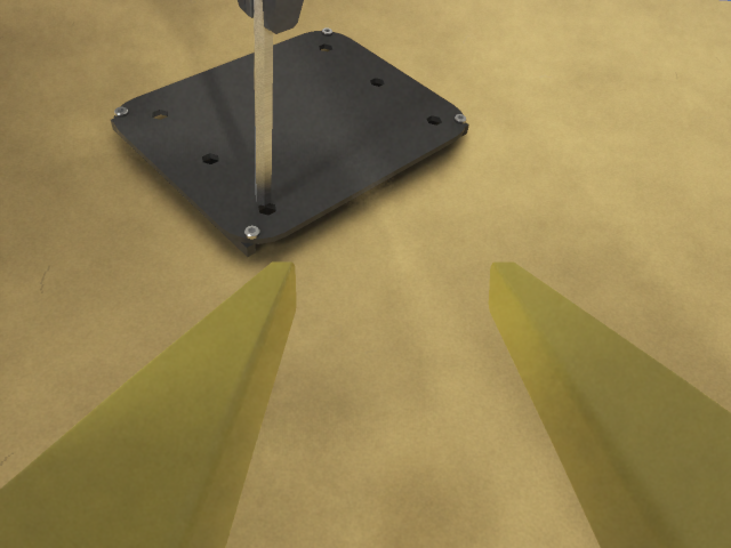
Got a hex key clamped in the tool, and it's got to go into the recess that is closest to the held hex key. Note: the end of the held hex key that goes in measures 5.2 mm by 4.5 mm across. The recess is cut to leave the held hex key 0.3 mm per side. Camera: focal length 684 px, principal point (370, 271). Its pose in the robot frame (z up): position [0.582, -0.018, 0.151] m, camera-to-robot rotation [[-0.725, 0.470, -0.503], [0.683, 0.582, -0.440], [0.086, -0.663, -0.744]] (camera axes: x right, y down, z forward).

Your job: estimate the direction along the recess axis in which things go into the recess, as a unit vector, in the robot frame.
[0.00, 0.00, -1.00]
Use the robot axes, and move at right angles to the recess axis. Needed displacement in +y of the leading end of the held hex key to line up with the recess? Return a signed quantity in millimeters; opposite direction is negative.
2.5
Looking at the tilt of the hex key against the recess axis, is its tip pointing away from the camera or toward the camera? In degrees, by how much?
Away, 1 degree
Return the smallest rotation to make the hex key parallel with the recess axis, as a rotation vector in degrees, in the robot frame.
[2, 1, 0]
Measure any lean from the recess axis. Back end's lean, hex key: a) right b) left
a
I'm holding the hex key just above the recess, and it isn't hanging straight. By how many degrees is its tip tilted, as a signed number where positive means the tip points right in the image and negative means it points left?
-2°
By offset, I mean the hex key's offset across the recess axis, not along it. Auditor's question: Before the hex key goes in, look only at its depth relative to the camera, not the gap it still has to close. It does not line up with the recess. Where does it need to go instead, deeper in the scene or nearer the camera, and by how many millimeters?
Nearer the camera, 2.3 mm
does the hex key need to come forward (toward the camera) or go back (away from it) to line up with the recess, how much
forward, 2.3 mm
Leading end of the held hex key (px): (263, 200)
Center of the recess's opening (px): (267, 208)
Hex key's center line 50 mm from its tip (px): (263, 54)
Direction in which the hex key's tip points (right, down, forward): [-0.12, 0.65, 0.75]
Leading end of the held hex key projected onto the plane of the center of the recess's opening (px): (263, 203)
